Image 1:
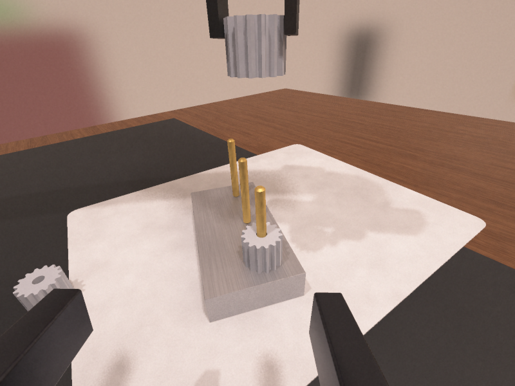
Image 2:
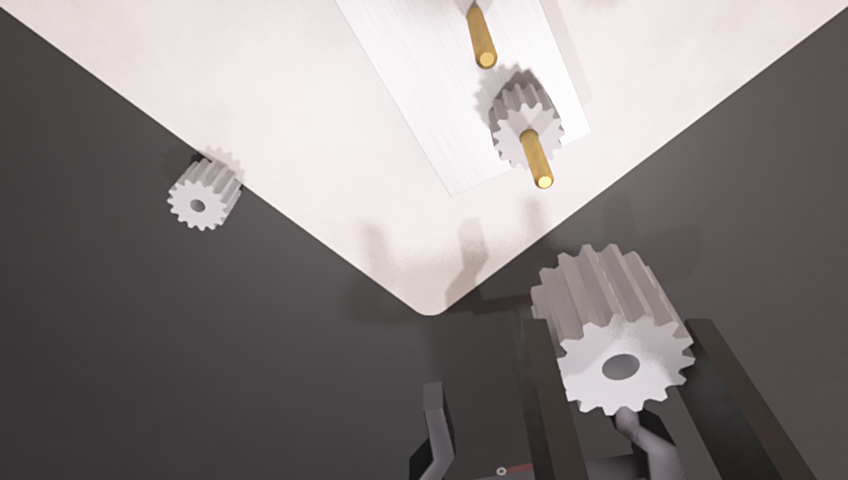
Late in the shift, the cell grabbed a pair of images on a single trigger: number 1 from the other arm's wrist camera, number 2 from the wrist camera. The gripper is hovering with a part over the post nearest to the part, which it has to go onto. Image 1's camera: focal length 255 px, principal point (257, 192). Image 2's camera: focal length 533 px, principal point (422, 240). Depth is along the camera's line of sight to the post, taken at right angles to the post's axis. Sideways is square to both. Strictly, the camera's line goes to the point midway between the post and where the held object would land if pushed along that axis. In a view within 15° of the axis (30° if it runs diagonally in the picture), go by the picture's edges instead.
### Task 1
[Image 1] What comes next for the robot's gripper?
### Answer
Shift the part 0.6 mm left and 3.1 mm toward the camera. Then push it straight on.
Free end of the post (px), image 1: (259, 187)
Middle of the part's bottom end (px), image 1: (256, 75)
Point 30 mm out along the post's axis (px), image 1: (257, 139)
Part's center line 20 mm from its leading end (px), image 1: (255, 25)
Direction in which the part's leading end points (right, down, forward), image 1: [0.02, 0.87, 0.50]
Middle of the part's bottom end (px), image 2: (590, 293)
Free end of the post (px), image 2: (544, 182)
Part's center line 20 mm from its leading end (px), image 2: (616, 356)
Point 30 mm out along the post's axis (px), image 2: (562, 231)
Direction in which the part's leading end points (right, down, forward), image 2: [0.01, -0.54, 0.84]
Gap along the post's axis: 61.1 mm
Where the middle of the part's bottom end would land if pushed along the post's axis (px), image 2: (545, 173)
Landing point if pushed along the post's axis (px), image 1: (260, 184)

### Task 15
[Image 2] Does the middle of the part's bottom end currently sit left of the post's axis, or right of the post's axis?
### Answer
Right
